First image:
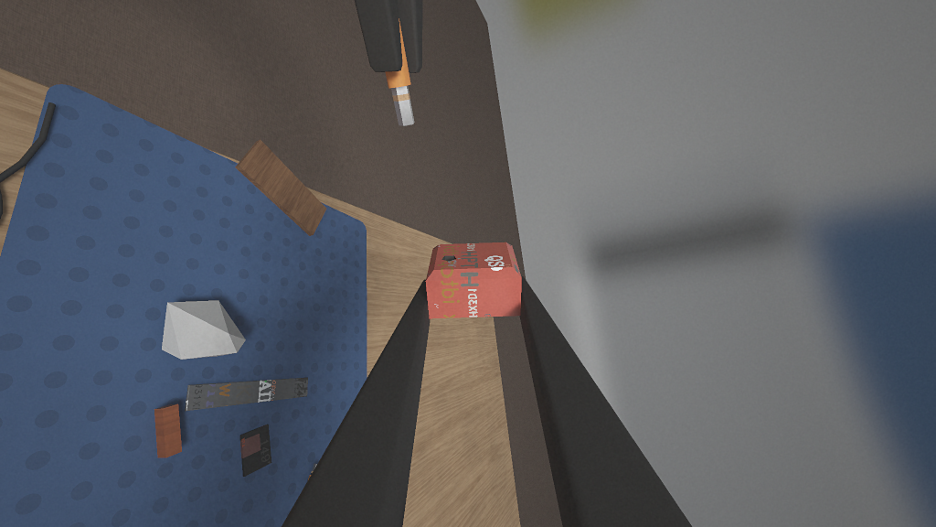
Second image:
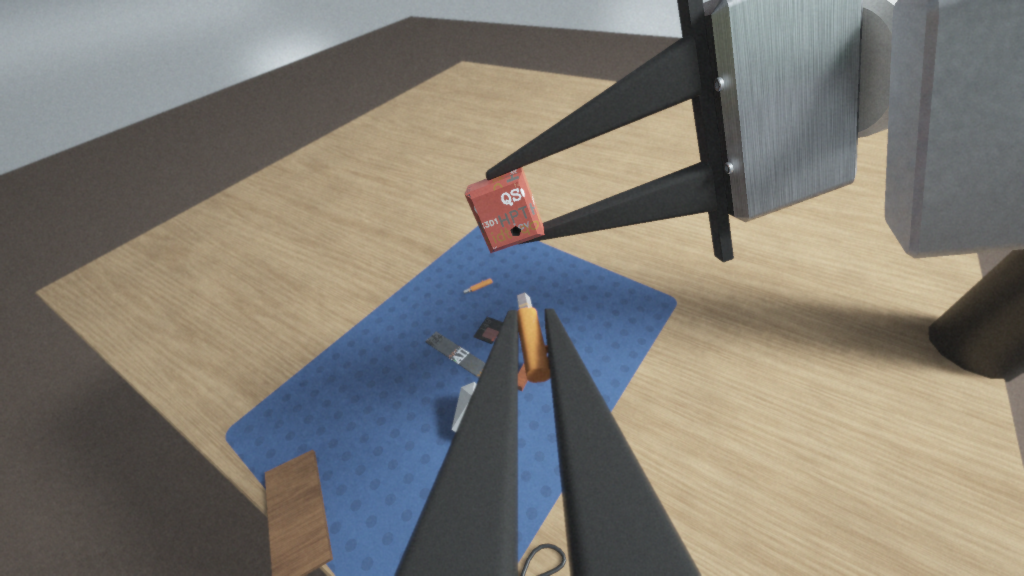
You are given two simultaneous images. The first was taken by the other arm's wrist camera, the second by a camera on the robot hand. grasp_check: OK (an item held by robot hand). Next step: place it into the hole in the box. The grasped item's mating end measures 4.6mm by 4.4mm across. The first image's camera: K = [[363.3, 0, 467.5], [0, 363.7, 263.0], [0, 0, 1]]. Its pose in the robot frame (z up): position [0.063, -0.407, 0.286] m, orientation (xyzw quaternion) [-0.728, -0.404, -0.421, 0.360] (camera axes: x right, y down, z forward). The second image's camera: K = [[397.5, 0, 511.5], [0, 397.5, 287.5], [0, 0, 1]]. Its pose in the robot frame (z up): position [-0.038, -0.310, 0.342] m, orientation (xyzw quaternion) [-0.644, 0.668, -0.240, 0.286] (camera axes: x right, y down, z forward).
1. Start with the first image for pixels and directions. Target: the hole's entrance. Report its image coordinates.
x=449, y=258
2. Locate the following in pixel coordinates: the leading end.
x=407, y=124
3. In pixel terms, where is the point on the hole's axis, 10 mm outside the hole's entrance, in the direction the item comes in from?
x=447, y=229
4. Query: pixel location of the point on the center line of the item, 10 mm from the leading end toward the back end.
x=399, y=85
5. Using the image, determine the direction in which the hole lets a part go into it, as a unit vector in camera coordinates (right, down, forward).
[0.04, 0.91, 0.42]
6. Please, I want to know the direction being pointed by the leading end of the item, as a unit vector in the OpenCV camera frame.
[0.12, 0.86, 0.49]
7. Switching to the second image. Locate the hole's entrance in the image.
x=515, y=231
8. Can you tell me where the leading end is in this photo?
x=522, y=297
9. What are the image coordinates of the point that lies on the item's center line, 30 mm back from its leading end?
x=534, y=354
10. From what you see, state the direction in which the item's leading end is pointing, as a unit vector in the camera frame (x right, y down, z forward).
[-0.09, -0.53, 0.85]
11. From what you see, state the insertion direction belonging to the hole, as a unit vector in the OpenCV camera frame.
[0.01, -0.49, 0.87]
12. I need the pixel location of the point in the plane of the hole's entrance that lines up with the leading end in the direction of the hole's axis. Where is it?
x=522, y=250
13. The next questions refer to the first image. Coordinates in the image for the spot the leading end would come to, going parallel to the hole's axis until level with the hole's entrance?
x=420, y=258
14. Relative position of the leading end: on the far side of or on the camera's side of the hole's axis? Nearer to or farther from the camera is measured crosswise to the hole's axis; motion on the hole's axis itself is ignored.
far side
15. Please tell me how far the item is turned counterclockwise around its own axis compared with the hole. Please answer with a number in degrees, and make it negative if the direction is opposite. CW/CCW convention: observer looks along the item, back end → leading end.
-17
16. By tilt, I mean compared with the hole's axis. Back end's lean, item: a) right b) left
b
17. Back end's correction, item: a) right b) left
a
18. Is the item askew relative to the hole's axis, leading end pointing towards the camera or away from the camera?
away
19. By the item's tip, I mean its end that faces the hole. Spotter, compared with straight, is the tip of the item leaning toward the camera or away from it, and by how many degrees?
Away from the camera, 4°
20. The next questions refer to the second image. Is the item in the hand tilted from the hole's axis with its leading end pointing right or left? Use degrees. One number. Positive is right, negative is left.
-6
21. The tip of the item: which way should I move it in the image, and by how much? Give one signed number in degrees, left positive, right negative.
-6°
